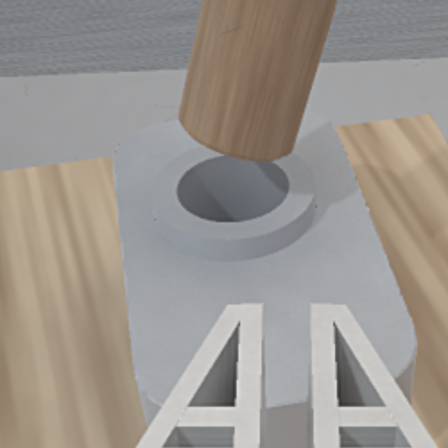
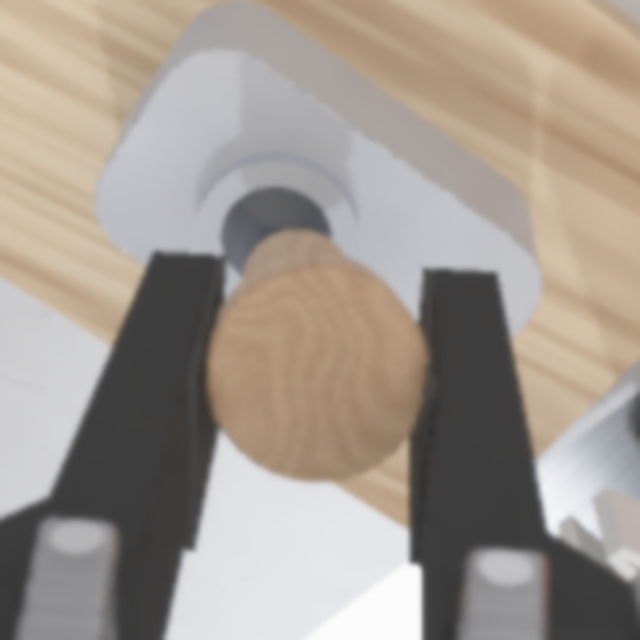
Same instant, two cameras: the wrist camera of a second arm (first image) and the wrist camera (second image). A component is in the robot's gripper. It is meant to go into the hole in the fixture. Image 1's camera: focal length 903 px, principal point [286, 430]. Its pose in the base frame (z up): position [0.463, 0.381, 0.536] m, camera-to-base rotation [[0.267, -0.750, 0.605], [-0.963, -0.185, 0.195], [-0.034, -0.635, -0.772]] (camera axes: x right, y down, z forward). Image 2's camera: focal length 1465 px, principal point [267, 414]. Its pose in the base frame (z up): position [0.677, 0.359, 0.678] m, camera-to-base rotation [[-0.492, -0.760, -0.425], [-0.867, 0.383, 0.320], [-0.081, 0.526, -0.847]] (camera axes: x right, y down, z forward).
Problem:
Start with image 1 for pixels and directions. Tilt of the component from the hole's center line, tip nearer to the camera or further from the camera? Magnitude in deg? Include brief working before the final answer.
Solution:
If it were straight, the component would be seen about 58° from end-on
It's seen about 69° from end-on
Its back end leans 69 - 58 = 11° further from the camera, so its tip points nearer to the camera
Final answer: 11 deg nearer

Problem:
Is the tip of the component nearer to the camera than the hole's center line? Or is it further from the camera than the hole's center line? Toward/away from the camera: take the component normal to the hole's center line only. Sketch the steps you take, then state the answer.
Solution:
Image 1: tip at [235, 136], hole at [233, 187]
Image 2: tip at [297, 285], hole at [276, 238]
Let g be the gap along the axis, d the offset away from image 1's camera, and s the offset to the right in image 1
s ≈ 1.1 mm
In image 1 it looks 7.8 mm out along the axis: 0.82 g + 0.58 d = 7.8
In image 2 it looks 5.0 mm across the axis (right is positive): -0.86 d + 0.51 s = 5.0
Solving: g = 13.2 mm, d = -5.2 mm
Final answer: Nearer

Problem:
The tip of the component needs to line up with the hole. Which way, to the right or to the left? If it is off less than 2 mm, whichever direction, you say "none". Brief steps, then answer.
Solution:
Tip at [235, 136], hole at [233, 187]
Gap along the axis ≈ 13.2 mm
Pushed straight in, it lands at [241, 204]
Its miss has a component of 6.5 px to the right
Scale that way ≈ 5.71 px/mm
Offset = 6.5 / 5.71 = 1.1 mm
Final answer: none
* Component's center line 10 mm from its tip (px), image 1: [250, 76]
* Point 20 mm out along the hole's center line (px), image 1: [223, 81]
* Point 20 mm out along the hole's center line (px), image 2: [267, 289]
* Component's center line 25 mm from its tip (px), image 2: [301, 302]
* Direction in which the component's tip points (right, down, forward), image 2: [0.00, -0.19, 0.98]
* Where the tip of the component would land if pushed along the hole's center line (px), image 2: [302, 252]

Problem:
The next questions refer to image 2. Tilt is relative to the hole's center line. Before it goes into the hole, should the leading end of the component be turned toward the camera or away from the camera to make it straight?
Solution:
toward

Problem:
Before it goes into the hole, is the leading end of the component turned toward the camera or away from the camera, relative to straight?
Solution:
away
